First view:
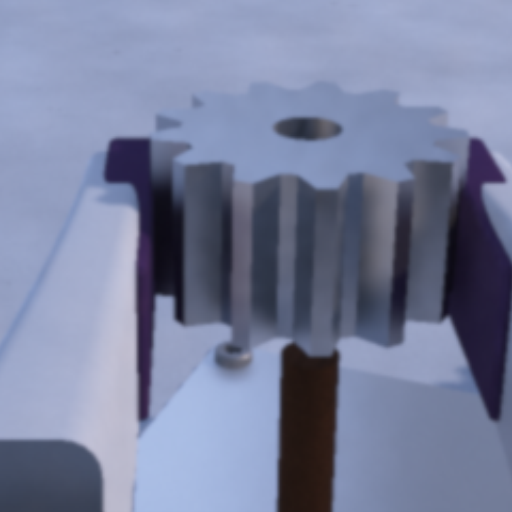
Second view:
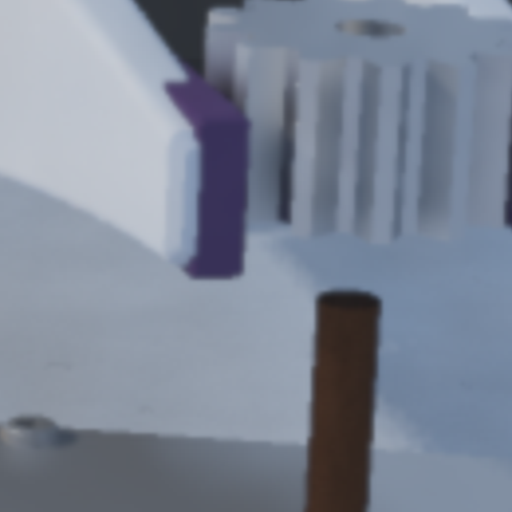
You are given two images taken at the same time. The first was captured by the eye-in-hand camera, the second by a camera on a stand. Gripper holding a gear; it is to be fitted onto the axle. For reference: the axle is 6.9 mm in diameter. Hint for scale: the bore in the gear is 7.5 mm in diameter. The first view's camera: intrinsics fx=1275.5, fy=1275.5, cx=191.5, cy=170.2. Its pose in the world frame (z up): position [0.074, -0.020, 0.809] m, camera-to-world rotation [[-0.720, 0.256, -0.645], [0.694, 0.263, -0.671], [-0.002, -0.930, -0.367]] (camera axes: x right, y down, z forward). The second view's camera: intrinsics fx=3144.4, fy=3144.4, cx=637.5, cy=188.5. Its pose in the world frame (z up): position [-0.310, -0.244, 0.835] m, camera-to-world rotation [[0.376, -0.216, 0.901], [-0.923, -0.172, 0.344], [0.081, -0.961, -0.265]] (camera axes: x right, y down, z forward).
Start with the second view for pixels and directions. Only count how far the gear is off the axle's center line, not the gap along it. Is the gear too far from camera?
Yes
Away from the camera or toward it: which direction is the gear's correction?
Toward the camera.
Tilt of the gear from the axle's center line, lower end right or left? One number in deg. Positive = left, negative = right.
0
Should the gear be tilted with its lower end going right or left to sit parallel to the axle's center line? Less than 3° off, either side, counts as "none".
none
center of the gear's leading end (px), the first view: [302, 280]
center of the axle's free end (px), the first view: [310, 354]
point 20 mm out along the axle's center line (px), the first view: [316, 195]
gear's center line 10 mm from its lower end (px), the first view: [305, 198]
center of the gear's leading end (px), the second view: [361, 197]
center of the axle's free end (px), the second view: [349, 299]
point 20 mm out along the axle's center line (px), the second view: [360, 114]
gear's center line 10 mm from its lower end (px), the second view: [366, 104]
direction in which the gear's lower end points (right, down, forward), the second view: [-0.08, 0.96, 0.27]
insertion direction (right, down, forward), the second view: [-0.08, 0.96, 0.26]
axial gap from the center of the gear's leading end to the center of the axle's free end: 10.5 mm
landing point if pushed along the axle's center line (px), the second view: [355, 292]
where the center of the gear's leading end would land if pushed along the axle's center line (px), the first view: [299, 362]
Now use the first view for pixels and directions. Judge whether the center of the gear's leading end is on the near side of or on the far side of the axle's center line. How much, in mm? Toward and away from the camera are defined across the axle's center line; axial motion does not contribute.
2.1 mm to the near side
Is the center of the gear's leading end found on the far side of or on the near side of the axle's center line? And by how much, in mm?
2.1 mm to the near side
